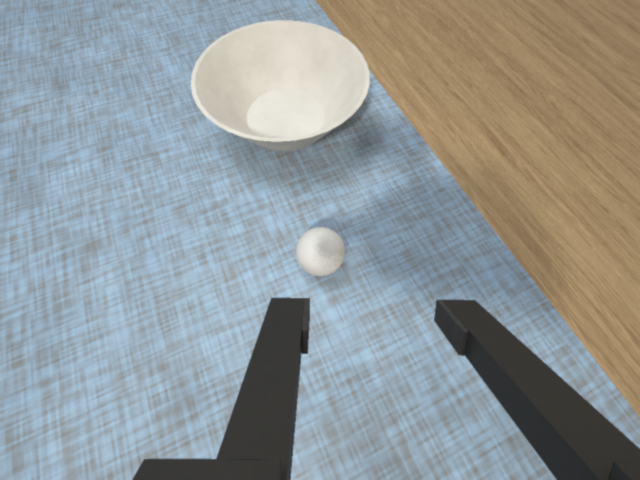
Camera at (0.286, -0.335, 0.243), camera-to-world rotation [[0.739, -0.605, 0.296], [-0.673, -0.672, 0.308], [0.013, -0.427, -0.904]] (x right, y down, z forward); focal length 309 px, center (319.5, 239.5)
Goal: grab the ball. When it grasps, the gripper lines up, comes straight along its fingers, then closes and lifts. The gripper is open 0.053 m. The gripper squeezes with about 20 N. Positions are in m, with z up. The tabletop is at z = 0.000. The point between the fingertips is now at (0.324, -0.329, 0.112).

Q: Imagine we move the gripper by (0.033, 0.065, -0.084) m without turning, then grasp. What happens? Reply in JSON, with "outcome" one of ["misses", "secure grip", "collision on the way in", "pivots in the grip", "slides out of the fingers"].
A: {"outcome": "secure grip"}

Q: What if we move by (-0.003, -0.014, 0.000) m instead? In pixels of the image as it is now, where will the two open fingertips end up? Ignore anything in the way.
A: (327, 338) and (456, 339)

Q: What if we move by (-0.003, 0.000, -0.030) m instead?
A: (306, 325) and (410, 326)

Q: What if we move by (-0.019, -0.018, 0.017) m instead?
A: (302, 373) and (458, 375)
